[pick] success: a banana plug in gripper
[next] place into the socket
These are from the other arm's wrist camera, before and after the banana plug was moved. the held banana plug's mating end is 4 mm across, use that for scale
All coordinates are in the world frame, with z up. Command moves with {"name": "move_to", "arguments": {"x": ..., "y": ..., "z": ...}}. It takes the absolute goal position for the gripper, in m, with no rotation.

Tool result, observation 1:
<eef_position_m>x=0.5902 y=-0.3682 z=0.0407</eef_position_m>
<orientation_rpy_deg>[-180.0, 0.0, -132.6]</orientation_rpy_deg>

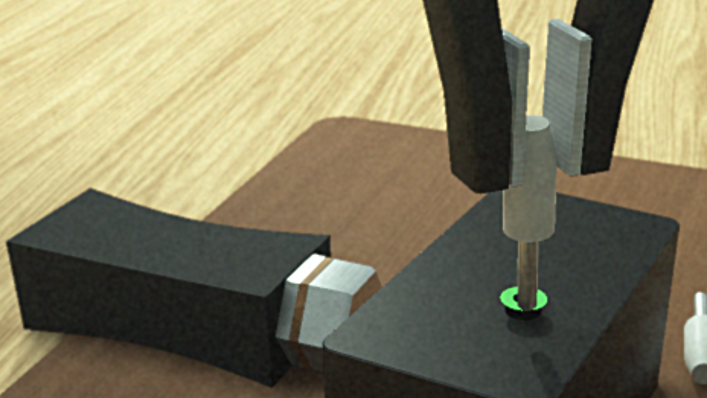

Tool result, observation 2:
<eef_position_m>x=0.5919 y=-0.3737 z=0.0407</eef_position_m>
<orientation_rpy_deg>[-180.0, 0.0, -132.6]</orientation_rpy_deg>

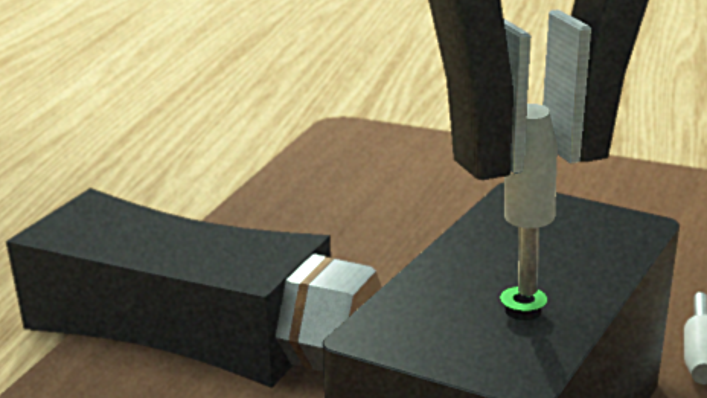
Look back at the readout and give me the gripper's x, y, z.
x=0.5919 y=-0.3737 z=0.0407
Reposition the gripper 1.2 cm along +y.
{"name": "move_to", "arguments": {"x": 0.5919, "y": -0.3617, "z": 0.0407}}
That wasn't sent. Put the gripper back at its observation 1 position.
{"name": "move_to", "arguments": {"x": 0.5902, "y": -0.3682, "z": 0.0407}}
